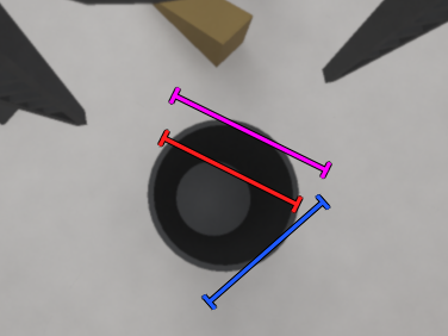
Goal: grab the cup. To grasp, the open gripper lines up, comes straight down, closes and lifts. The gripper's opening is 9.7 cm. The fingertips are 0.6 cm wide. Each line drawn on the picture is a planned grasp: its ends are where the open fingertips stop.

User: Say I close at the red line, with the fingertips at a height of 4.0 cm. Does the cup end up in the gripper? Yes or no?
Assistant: Yes
